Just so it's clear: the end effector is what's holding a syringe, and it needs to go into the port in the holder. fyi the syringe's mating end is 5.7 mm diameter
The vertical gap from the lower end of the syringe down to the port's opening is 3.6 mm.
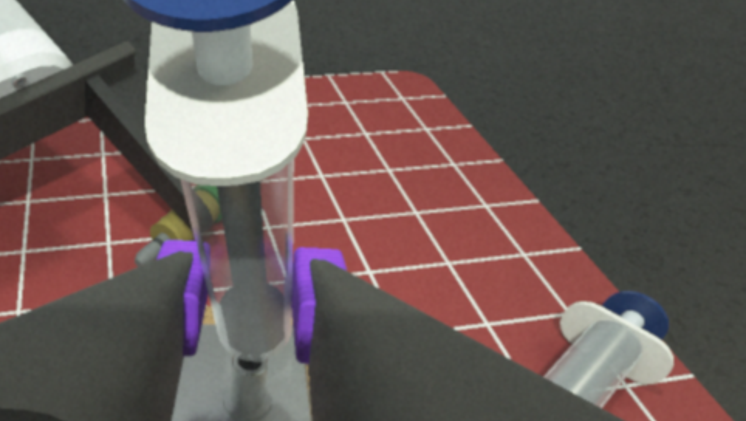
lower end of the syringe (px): x=257, y=353
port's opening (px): x=250, y=360
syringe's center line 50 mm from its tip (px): x=245, y=250
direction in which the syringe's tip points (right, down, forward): [0.07, 0.50, 0.86]
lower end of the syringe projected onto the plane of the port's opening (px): x=257, y=363
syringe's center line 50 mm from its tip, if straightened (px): x=270, y=186
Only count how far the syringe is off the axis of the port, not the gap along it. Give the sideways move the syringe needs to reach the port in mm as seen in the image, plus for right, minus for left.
-2 mm
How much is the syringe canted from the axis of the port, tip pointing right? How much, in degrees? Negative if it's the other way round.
4
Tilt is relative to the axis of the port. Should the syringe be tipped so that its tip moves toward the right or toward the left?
Its tip should move toward the left.
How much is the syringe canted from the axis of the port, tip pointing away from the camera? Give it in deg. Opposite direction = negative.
19
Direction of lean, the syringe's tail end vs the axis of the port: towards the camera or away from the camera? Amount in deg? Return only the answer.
towards, 19 degrees
